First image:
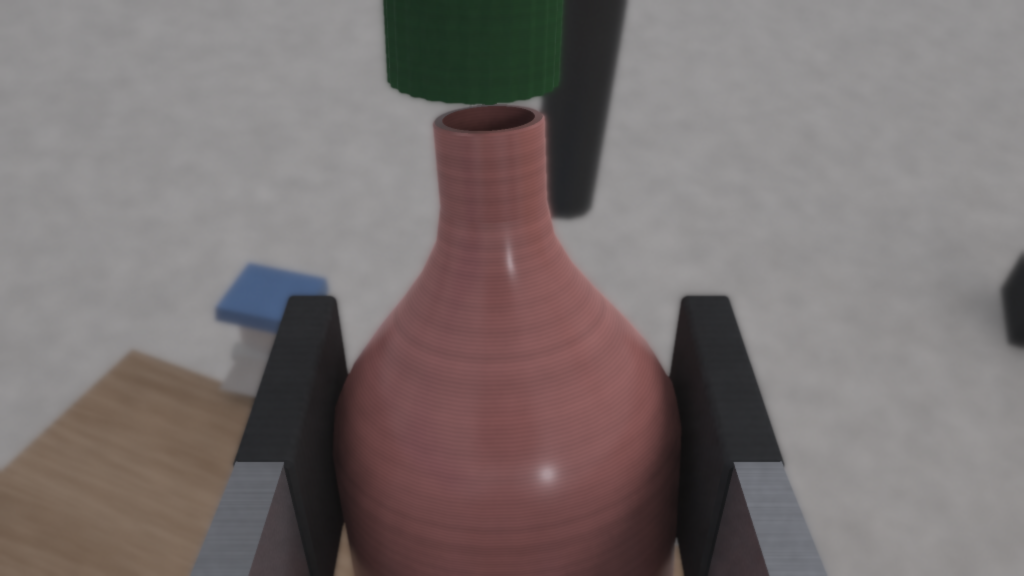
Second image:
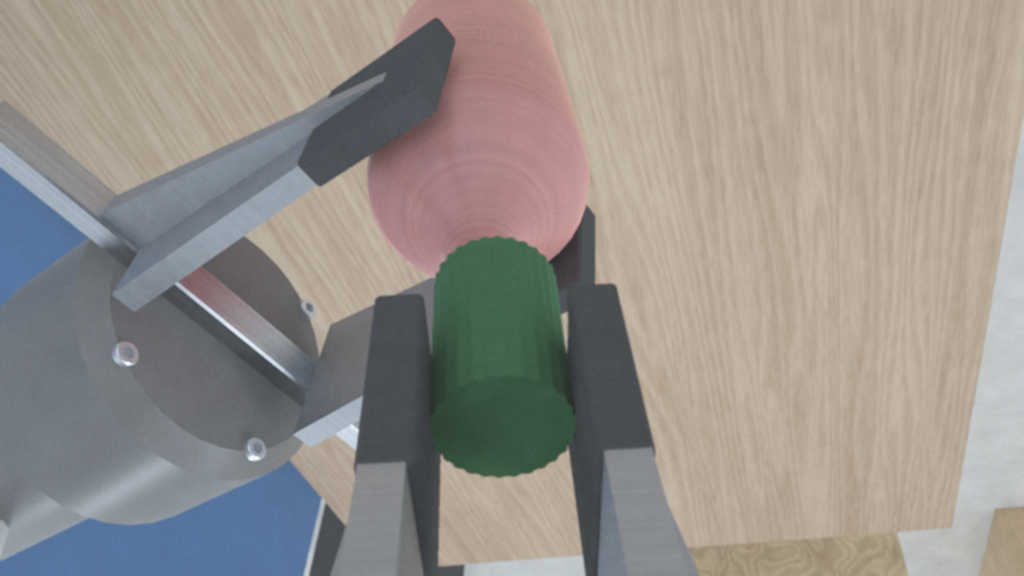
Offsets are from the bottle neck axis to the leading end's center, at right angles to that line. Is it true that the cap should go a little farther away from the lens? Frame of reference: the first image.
No
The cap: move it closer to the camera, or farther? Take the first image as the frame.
Closer
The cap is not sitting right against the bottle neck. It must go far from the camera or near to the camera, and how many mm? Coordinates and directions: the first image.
Near to the camera, by 3.2 mm.
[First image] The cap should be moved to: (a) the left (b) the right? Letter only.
b
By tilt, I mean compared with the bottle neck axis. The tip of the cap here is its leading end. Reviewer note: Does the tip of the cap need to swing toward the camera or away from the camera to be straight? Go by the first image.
The tip needs to swing 3° toward the camera.
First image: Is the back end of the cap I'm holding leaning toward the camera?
Yes.
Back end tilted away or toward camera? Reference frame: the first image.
toward
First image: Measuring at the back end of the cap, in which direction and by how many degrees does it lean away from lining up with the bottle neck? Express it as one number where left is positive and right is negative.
-4°
